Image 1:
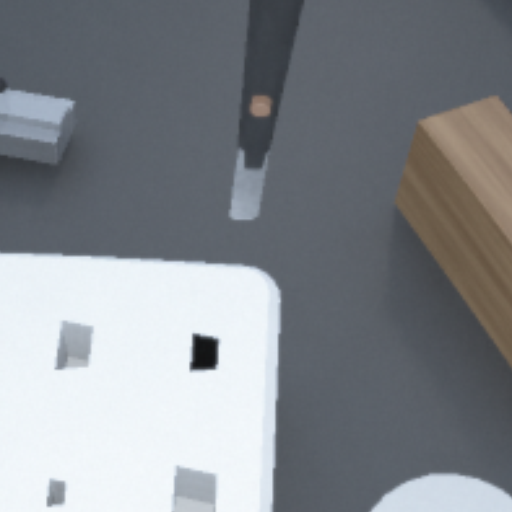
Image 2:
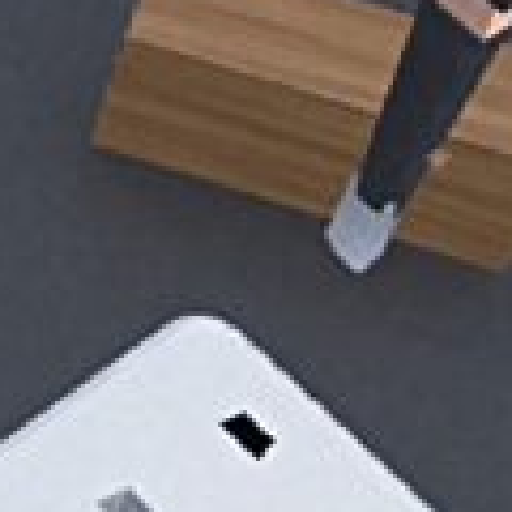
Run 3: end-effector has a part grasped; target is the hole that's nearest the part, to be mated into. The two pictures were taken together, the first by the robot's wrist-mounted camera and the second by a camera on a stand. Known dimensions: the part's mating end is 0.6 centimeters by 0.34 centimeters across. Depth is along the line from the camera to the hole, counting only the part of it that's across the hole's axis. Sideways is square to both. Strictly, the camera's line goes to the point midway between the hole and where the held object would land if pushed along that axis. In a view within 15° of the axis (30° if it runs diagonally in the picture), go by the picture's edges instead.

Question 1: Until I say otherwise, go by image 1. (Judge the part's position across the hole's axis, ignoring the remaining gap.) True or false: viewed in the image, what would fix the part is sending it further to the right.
False

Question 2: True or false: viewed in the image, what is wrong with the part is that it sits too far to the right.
True
